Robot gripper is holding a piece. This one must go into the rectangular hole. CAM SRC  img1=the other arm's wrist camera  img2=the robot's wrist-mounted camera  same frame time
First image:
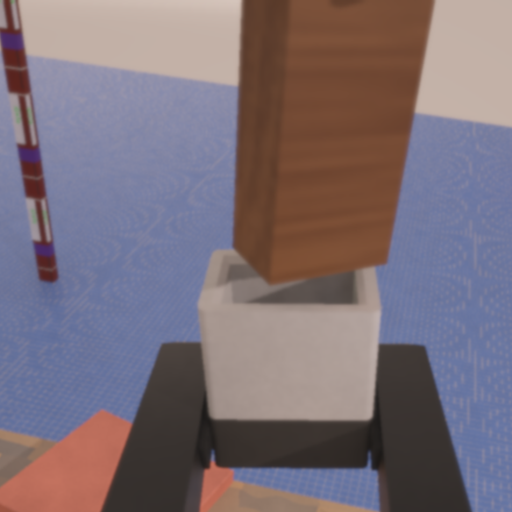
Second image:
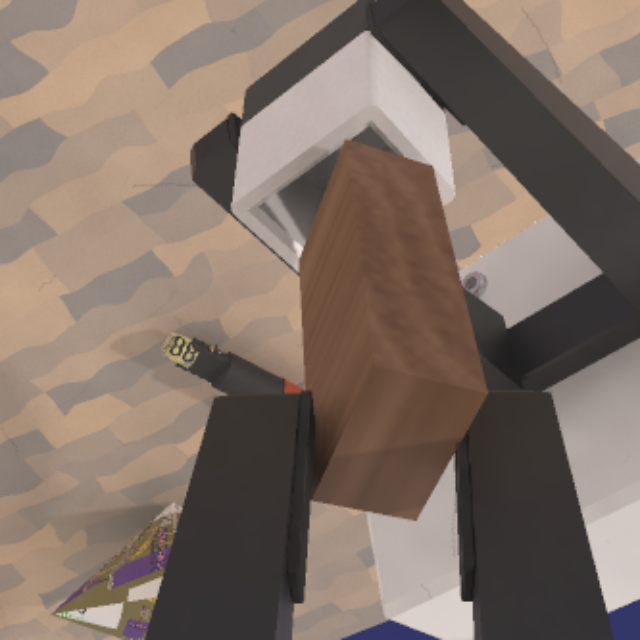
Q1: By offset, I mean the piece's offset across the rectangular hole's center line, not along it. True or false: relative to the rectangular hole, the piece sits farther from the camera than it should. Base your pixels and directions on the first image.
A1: False
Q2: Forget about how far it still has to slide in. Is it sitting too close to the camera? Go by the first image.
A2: Yes
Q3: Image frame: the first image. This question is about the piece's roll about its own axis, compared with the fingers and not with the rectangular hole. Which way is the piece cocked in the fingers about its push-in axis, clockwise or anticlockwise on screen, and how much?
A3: clockwise, 22°
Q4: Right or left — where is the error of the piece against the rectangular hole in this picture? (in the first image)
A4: Right
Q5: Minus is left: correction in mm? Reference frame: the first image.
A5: -2.2 mm
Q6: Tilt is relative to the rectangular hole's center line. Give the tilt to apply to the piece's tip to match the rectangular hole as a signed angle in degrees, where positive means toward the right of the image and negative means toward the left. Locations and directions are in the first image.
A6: +5°
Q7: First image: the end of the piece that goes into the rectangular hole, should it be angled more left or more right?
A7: right
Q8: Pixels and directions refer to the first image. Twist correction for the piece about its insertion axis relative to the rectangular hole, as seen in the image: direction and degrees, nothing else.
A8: clockwise 30°
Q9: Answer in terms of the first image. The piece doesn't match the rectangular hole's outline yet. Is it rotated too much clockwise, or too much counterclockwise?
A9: It's rotated too much counterclockwise.
